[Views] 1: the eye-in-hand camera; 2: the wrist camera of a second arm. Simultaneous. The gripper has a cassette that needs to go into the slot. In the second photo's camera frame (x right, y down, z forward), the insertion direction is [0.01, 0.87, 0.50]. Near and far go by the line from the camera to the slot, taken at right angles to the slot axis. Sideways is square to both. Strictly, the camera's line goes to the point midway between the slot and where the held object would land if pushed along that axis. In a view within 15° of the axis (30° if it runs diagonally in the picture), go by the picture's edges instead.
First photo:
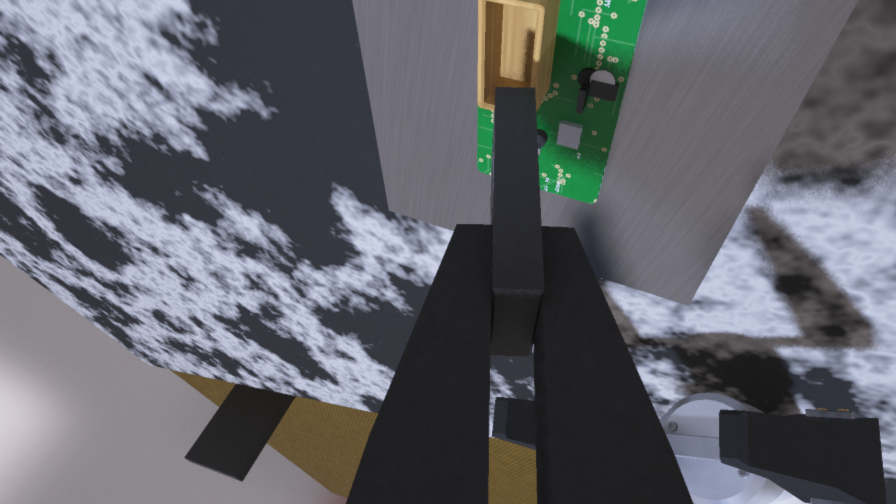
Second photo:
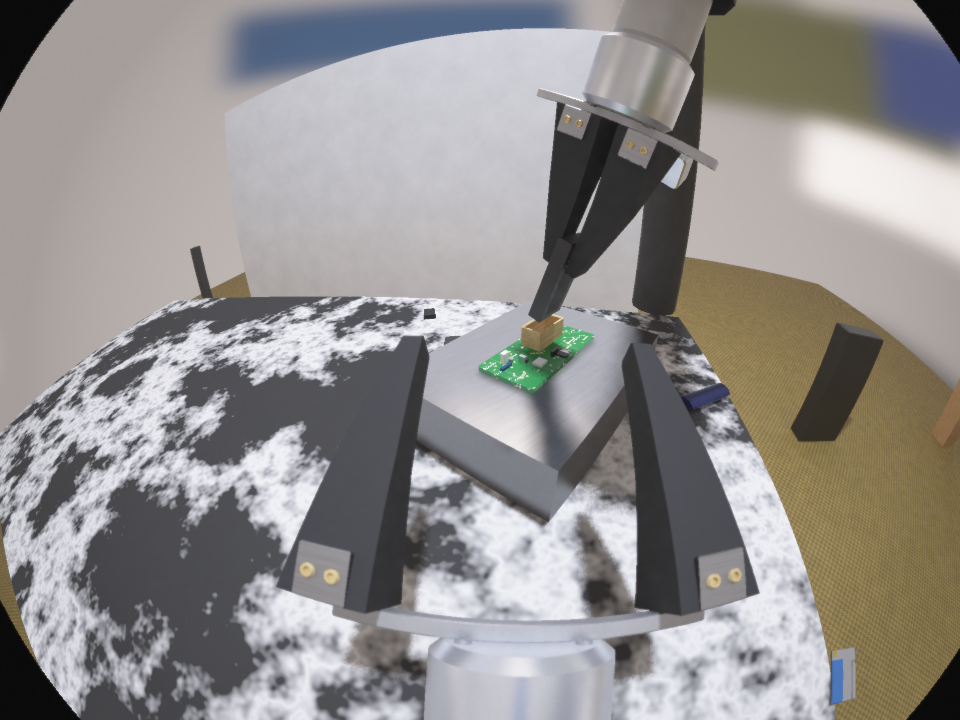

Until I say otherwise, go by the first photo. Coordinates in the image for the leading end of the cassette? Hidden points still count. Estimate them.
(511, 127)

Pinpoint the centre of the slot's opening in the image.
(507, 62)

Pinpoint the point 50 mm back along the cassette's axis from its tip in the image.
(512, 275)

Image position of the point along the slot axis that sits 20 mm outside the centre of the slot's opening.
(480, 104)

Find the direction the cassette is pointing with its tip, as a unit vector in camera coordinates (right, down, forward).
[0.05, -0.81, 0.58]

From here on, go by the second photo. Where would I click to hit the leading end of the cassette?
(544, 313)

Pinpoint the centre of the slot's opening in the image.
(543, 321)

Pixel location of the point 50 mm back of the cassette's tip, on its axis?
(568, 255)

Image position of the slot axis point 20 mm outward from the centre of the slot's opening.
(544, 298)

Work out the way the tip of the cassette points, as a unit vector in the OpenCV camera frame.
[-0.25, 0.70, 0.67]

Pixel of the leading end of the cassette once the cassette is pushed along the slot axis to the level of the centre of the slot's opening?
(543, 328)

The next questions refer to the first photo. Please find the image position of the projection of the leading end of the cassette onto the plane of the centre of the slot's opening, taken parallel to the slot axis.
(526, 100)

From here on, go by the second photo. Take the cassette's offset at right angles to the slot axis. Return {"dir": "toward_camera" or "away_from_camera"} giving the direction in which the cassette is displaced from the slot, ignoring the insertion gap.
{"dir": "toward_camera"}

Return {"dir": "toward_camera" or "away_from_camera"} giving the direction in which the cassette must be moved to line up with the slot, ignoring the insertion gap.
{"dir": "away_from_camera"}

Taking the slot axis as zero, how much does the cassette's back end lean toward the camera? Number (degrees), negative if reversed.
12

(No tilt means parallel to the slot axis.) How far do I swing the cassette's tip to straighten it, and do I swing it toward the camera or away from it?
12°, toward the camera

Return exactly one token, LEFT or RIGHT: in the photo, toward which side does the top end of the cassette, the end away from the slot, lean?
RIGHT

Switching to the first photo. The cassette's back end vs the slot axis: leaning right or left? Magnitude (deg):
right, 19°

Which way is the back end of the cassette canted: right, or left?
It's canted right.
